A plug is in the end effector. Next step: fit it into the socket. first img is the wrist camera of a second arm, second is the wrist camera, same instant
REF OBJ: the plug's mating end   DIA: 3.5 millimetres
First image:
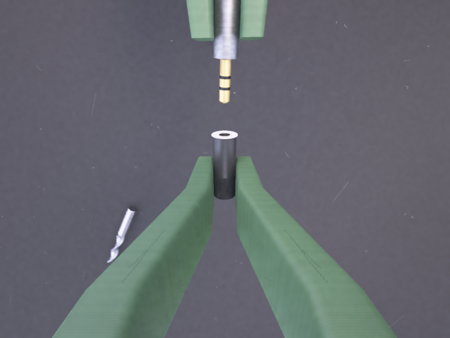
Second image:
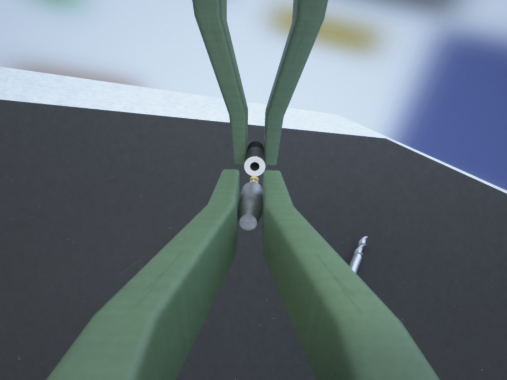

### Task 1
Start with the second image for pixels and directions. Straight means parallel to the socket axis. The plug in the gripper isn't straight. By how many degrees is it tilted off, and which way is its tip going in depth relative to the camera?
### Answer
3.8°, tip away from the camera
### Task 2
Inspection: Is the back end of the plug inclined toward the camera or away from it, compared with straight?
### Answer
The back end is inclined 3.8° toward the camera.
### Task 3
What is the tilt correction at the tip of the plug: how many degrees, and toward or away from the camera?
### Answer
3.8° toward the camera
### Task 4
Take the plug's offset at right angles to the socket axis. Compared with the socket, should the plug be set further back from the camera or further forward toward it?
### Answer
Further forward
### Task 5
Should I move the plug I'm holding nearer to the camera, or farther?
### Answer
I should move it nearer.
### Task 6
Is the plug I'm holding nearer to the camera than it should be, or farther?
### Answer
It's farther than it should be.
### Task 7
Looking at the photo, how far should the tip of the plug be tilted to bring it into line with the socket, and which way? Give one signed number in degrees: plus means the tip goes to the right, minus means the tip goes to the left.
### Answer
-1.9°
